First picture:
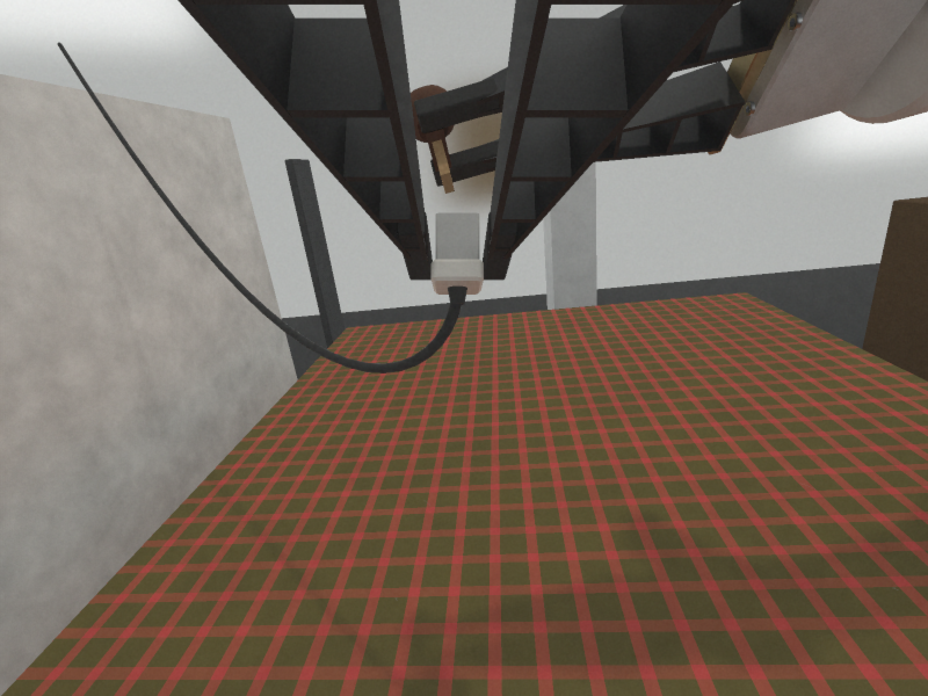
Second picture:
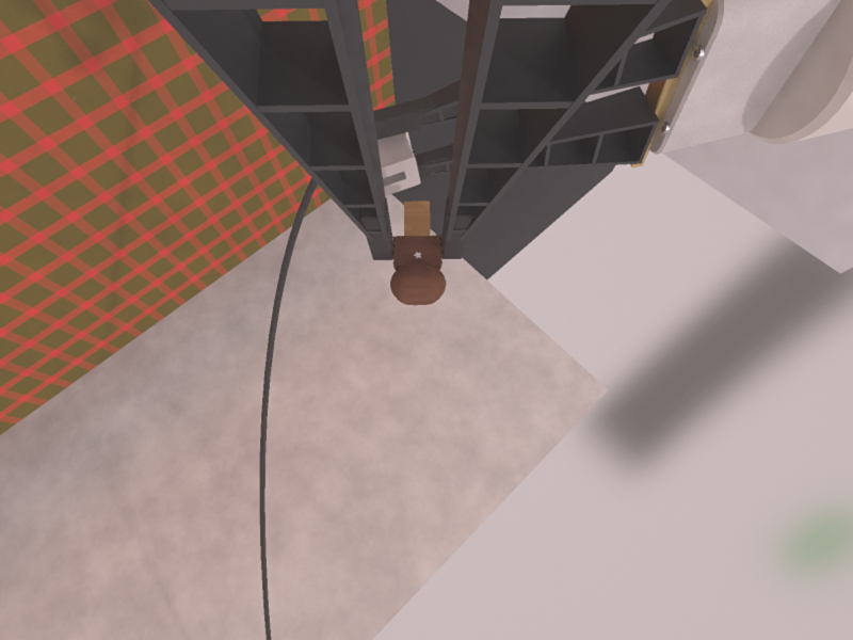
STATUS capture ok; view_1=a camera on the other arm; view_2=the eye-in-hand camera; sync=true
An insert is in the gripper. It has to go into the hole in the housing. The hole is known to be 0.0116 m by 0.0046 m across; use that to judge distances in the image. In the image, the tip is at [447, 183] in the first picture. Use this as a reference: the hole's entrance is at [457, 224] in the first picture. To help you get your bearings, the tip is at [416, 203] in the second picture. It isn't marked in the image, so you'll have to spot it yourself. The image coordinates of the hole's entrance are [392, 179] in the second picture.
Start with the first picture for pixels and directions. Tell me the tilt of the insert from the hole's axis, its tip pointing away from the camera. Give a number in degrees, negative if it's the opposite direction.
-18

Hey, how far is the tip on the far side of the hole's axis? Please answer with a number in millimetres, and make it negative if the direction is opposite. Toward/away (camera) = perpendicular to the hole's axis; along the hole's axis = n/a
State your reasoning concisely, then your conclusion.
The first picture: tip at [447, 183], hole at [457, 224]
The second picture: tip at [416, 203], hole at [392, 179]
Let g be the gap along the axis, d the offset away from the first picture's camera, and s the offset to the right in the first picture
s ≈ -3.6 mm
In the first picture it looks 14.4 mm out along the axis: 0.94 g - 0.34 d = 14.4
In the second picture it looks 6.1 mm across the axis (right is positive): -1.0 d + 0.03 s = 6.1
Solving: g = 13.1 mm, d = -6.2 mm
So: -6.2

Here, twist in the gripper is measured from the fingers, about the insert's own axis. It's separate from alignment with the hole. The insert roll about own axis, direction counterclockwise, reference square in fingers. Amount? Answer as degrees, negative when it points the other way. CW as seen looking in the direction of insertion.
0

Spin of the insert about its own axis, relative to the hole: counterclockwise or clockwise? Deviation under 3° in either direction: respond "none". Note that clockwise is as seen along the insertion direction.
Clockwise

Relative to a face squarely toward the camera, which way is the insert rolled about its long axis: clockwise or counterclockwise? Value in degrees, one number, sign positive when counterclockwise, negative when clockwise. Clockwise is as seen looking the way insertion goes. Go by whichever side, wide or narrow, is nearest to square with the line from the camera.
0
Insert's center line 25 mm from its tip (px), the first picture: [434, 133]
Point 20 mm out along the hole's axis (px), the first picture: [457, 173]
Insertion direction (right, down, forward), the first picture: [0.00, 1.00, -0.08]
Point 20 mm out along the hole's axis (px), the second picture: [405, 215]
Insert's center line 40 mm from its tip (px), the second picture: [418, 296]
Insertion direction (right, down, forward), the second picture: [-0.28, -0.86, 0.42]
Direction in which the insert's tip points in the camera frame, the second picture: [-0.02, -0.98, 0.20]
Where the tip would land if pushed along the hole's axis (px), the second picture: [408, 180]
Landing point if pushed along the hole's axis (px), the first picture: [447, 218]
